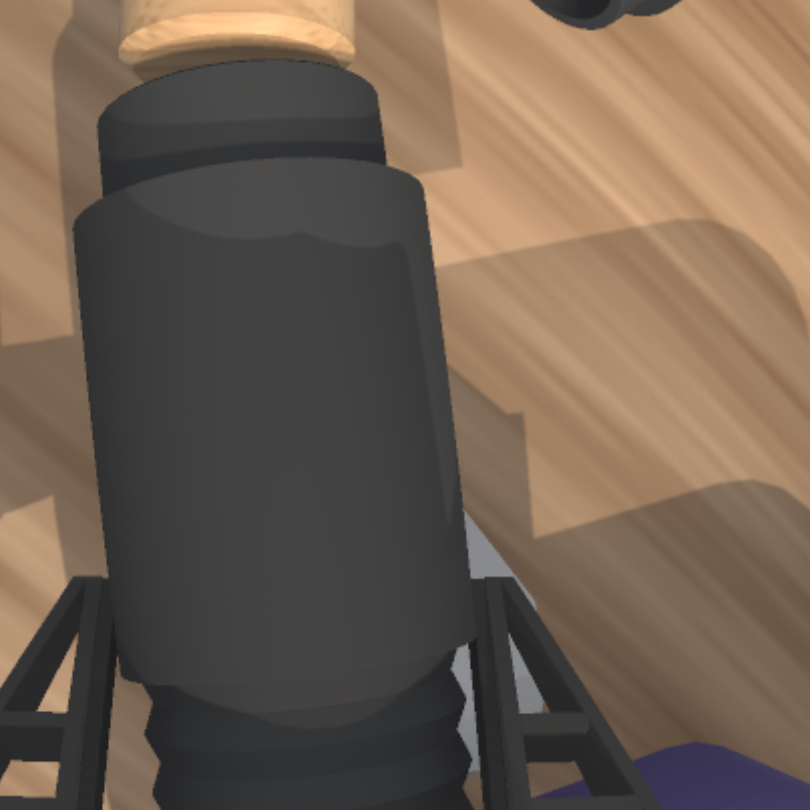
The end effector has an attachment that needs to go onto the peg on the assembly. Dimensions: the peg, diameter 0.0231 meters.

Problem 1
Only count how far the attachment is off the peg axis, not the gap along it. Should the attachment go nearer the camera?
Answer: Yes
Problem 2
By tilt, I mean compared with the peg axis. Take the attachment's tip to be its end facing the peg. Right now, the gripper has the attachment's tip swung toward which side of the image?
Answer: Left
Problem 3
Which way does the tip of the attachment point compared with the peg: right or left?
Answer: Left
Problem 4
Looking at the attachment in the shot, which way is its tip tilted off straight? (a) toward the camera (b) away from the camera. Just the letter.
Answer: b
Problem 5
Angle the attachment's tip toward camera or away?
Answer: toward
